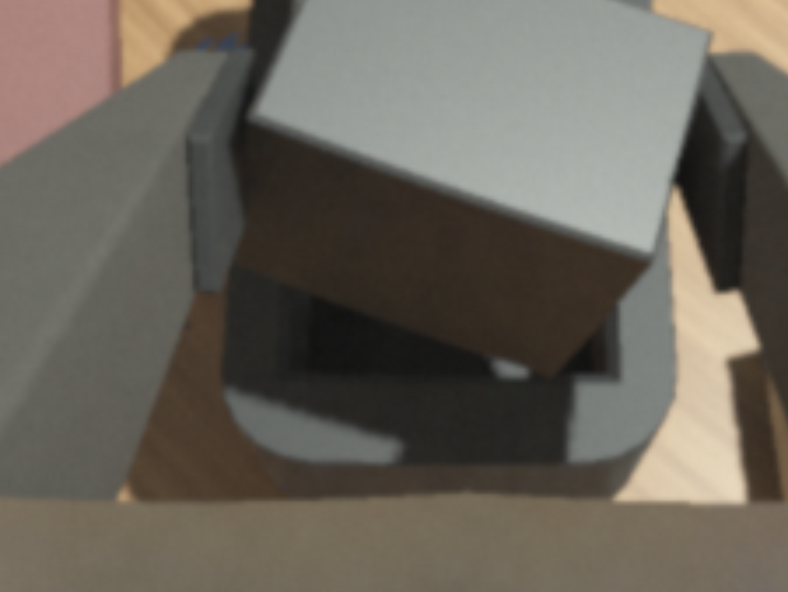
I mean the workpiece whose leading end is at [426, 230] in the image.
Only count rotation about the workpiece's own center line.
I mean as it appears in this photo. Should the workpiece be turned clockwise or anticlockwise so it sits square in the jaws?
anticlockwise

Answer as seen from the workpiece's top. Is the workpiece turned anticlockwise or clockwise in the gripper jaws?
clockwise
